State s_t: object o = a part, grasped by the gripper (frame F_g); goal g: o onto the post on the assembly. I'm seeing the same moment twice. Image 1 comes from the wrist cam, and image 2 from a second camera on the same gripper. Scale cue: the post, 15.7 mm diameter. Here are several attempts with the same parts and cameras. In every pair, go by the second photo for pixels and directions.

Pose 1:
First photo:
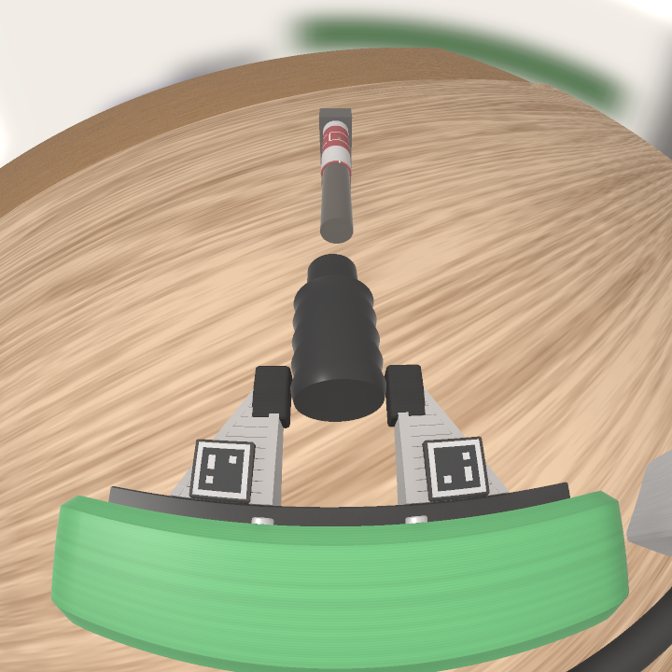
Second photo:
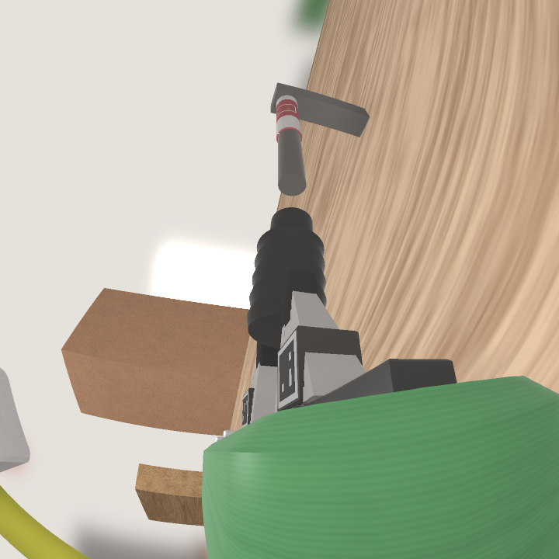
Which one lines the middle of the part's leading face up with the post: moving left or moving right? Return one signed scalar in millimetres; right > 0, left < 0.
1.3
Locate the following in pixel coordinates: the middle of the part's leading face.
(291, 223)
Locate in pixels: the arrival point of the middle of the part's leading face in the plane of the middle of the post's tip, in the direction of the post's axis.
(290, 187)
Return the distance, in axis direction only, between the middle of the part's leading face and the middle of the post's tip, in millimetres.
28.1

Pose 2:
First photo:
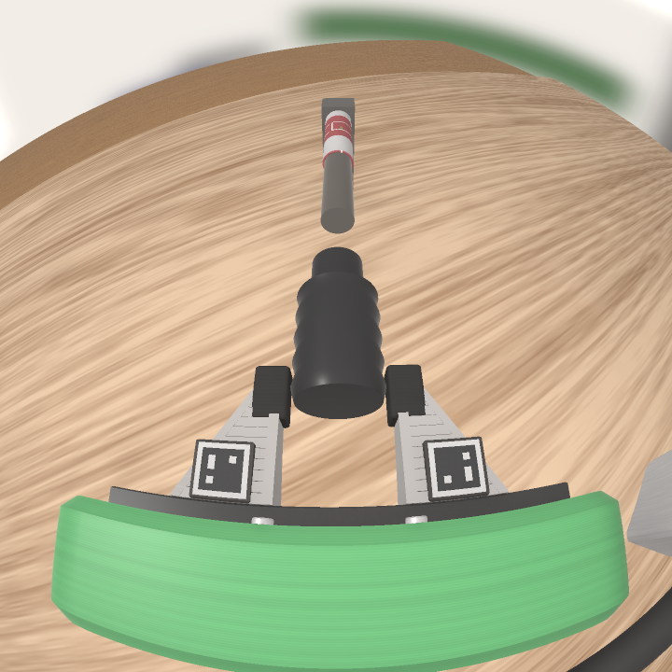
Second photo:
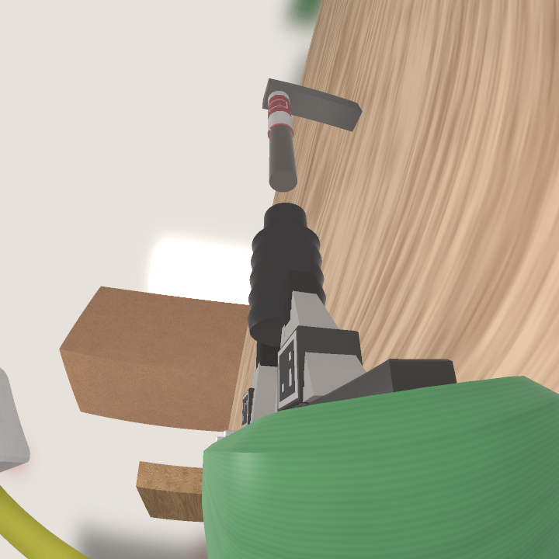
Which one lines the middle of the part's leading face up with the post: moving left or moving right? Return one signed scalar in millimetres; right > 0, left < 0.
0.0
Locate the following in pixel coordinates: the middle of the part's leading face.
(285, 217)
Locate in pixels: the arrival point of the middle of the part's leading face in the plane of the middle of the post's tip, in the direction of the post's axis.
(283, 181)
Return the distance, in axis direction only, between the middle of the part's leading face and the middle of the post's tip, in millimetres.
28.8
